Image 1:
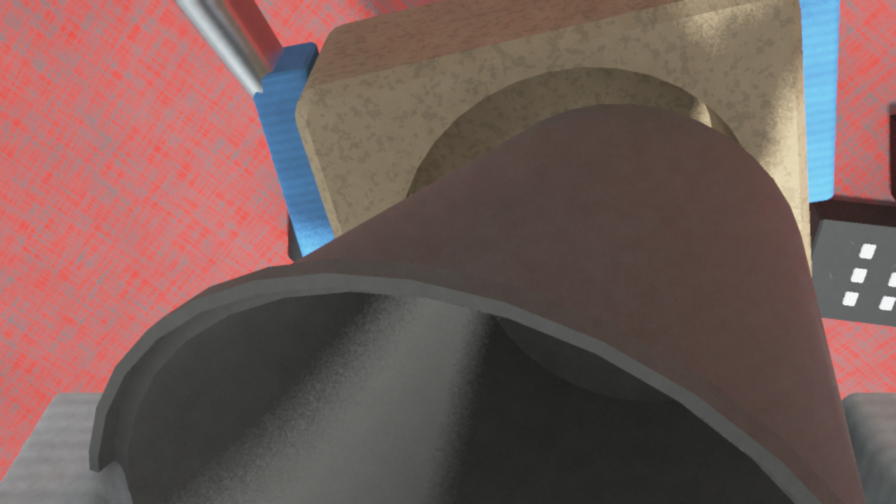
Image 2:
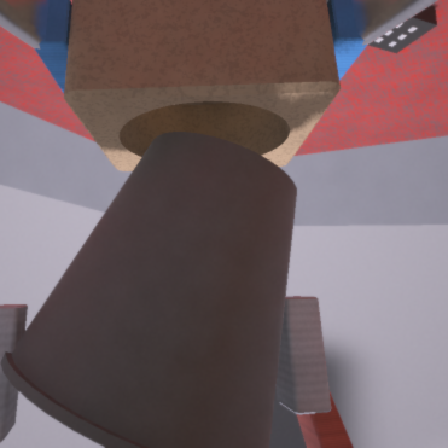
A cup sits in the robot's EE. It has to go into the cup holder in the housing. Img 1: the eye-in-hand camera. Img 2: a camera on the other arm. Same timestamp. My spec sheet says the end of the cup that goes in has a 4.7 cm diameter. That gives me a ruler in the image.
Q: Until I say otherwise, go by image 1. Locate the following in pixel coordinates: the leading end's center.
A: (624, 265)
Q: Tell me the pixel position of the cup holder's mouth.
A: (579, 242)
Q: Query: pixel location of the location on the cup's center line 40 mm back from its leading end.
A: (540, 447)
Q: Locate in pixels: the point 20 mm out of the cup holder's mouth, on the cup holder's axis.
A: (598, 313)
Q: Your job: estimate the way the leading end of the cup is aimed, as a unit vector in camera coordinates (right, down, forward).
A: [0.38, -0.47, 0.80]
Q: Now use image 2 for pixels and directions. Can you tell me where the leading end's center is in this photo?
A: (221, 172)
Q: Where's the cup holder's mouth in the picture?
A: (203, 140)
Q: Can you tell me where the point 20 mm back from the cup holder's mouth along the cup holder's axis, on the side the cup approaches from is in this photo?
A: (206, 200)
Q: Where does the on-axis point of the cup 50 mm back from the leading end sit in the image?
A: (160, 337)
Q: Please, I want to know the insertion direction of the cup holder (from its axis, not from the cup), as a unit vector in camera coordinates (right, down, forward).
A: [-0.02, -0.95, 0.32]
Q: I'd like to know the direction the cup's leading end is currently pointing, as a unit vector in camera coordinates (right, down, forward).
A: [0.35, -0.87, 0.35]
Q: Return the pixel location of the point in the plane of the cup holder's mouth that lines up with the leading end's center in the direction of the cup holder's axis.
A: (219, 137)
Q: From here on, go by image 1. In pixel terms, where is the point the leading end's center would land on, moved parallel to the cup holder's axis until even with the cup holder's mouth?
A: (611, 227)
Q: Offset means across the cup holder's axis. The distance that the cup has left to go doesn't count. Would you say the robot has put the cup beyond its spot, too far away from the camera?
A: No
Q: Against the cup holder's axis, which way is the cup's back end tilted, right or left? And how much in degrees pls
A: left, 21.2°
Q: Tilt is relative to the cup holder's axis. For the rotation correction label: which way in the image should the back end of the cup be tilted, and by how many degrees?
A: Right, 21.2°
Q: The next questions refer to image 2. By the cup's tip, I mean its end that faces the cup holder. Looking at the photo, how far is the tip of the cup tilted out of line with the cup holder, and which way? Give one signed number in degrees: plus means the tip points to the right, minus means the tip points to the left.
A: 21.7°
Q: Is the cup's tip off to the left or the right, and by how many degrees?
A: The right, 21.7°
